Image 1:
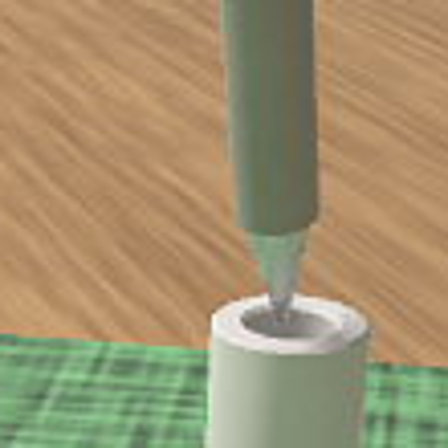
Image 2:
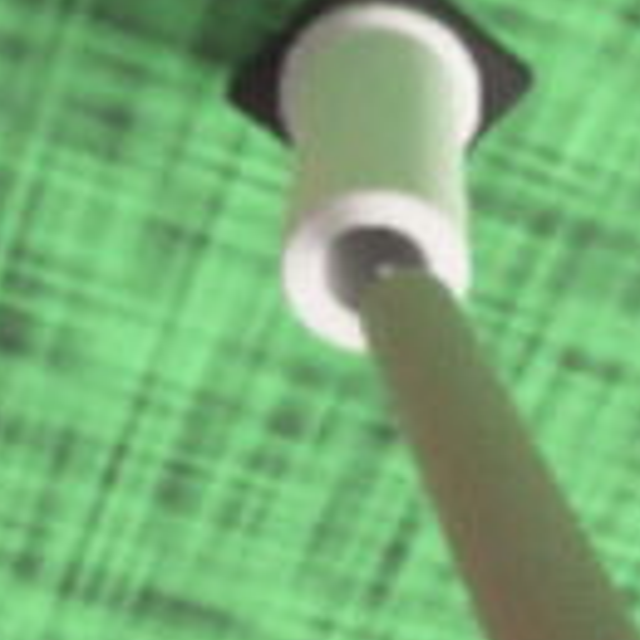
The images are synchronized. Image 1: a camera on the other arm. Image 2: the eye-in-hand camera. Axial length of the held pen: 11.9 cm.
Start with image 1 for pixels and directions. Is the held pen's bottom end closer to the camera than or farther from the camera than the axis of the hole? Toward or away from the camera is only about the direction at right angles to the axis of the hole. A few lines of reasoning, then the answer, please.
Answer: Image 1: leading end at [282, 322], hole at [290, 321]
Image 2: leading end at [386, 268], hole at [374, 274]
Let g be the gap along the axis, d the offset away from image 1's camera, and s the offset to the right in image 1
s ≈ -0.8 mm
In image 1 it looks -0.1 mm out along the axis: 0.94 g + 0.35 d = -0.1
In image 2 it looks -0.5 mm out along the axis: 0.49 g + 0.84 d - 0.23 s = -0.5
Solving: g = 0.3 mm, d = -1.0 mm
=> closer
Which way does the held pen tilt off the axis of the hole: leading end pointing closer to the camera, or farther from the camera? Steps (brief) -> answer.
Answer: If it were straight, the held pen would be seen about 69° from end-on
It's seen about 57° from end-on
Its tail end leans 69 - 57 = 12° closer to the camera, so its leading end points farther from the camera
=> farther
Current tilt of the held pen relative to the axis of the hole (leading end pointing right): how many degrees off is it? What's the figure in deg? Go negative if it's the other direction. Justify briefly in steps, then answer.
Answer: Leading end at [282, 322]
30 mm back along its center line: [268, 51]
If it were straight, that would be at [301, 27]
The difference has a component of 30.8 px left
At about 10.53 px/mm, that's 30.8 / 10.53 = 2.9 mm
Its tail end leans asin(2.9 / 30) = 6° that way, so its leading end points right
=> +6
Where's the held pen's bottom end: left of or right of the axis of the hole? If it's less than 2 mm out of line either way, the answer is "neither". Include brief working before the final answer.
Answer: Leading end at [282, 322], hole at [290, 321]
Gap along the axis ≈ 0.3 mm
Pushed straight in, it lands at [282, 324]
Its miss has a component of 8.1 px left
Scale that way ≈ 9.56 px/mm
Offset = 8.1 / 9.56 = 0.8 mm
=> neither
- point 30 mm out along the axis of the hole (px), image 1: [310, 27]
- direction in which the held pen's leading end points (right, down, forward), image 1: [0.11, 0.73, 0.67]
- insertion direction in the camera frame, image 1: [-0.01, 0.86, 0.51]
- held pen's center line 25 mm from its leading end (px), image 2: [434, 368]
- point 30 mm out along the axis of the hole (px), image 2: [368, 462]
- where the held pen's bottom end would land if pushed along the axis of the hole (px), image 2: [386, 267]
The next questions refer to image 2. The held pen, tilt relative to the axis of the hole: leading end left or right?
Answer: left
